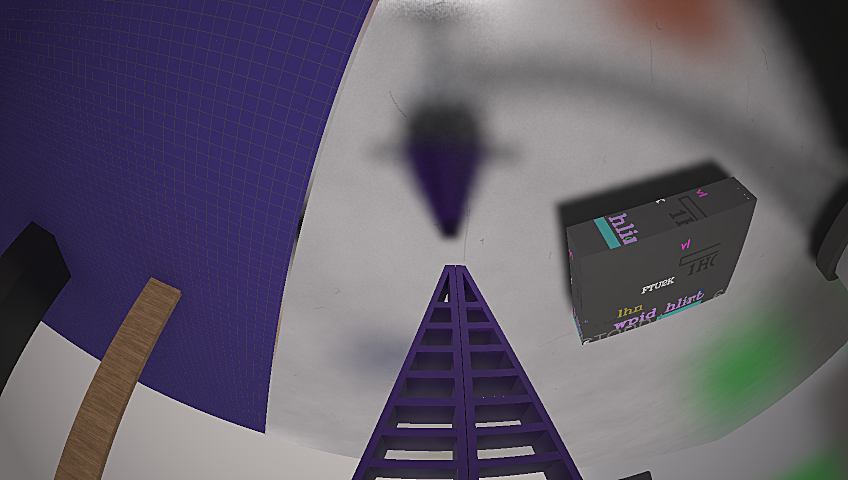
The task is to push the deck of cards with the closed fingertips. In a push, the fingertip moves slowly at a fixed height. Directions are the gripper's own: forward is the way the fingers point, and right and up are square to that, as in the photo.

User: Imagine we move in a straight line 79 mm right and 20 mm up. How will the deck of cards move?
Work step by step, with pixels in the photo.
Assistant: The push goes from [454, 276] to [648, 237].
In the photo, it goes mostly right.
The center of mass is at [662, 265]. Projected to the push's height, it's at [667, 273].
The push's line passes above the center of mass.
Pushing right, above the center of mass, turns it clockwise.
Answer: It slides, and turns clockwise by about 20° (seen from above).

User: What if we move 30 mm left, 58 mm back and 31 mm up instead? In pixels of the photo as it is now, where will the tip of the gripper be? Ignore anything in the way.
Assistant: [327, 370]

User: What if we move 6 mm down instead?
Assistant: [453, 287]

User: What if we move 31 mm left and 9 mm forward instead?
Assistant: [376, 259]

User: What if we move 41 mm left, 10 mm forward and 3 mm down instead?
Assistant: [354, 263]
